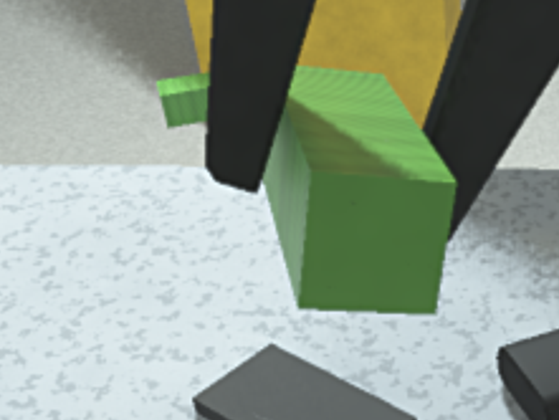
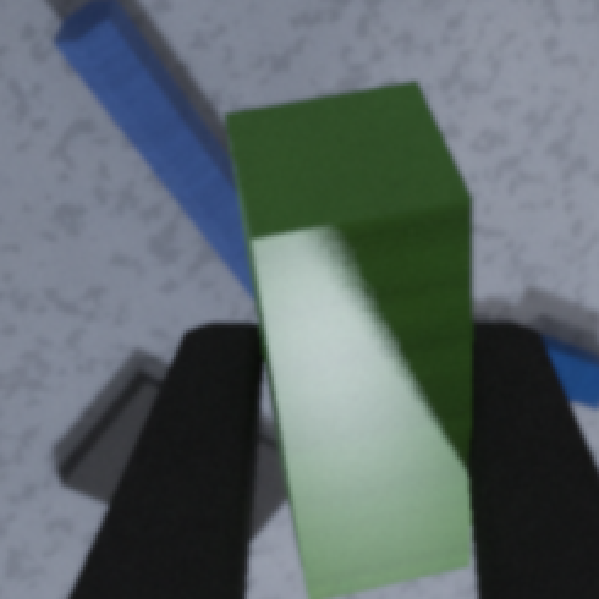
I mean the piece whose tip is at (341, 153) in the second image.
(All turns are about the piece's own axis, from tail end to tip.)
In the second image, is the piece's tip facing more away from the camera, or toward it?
Toward
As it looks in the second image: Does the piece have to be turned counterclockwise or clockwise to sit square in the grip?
Clockwise
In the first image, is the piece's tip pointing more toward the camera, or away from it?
Toward
